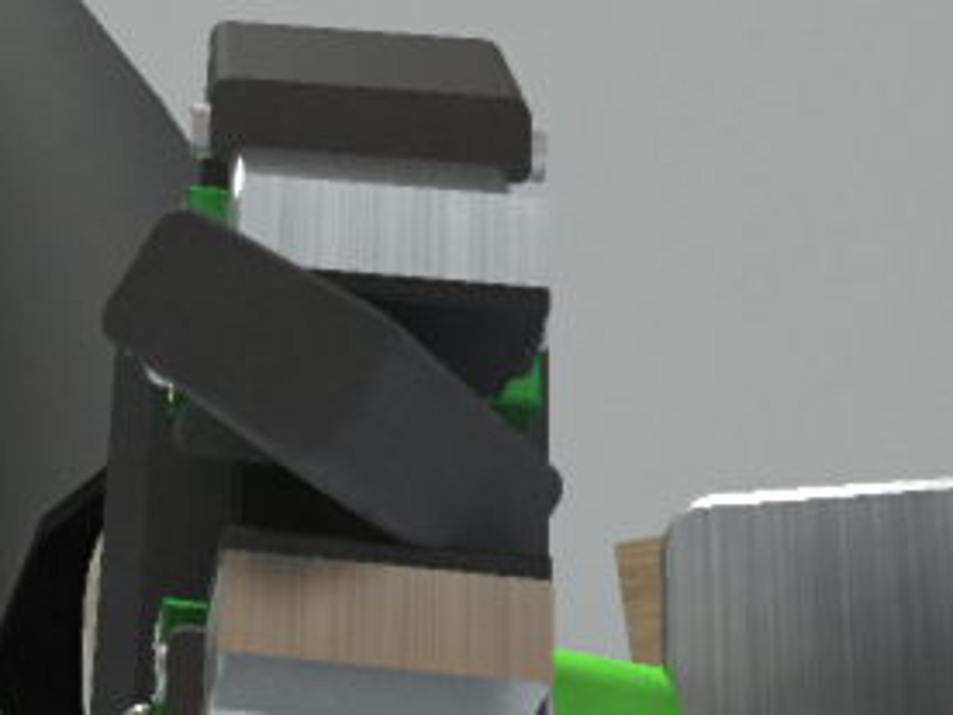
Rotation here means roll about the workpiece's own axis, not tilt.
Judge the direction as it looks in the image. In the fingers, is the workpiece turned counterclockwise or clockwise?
Clockwise
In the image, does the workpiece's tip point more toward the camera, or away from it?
Toward
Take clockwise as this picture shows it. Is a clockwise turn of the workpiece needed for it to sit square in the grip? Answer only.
No
